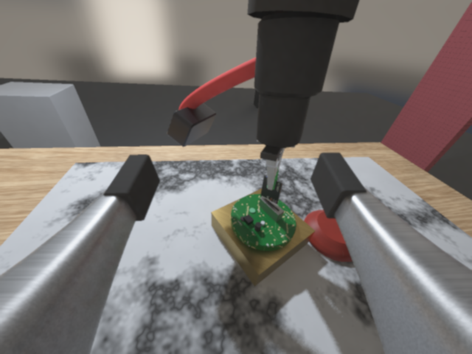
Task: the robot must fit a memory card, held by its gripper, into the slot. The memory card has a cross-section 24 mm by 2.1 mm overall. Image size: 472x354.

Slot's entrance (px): (271,204)
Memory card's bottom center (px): (268,199)
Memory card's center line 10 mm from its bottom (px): (270,193)
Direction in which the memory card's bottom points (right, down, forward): [-0.05, 0.80, 0.59]
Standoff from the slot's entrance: 2.1 mm
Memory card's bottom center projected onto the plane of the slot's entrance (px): (268,200)
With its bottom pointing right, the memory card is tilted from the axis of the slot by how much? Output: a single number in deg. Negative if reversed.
2.2
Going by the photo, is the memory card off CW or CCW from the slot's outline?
It's off 17.5° CCW.
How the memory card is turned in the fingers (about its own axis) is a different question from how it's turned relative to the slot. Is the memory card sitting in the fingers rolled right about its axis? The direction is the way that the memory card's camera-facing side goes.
No
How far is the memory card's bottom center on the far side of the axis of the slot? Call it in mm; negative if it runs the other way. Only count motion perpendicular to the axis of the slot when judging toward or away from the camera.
3.9
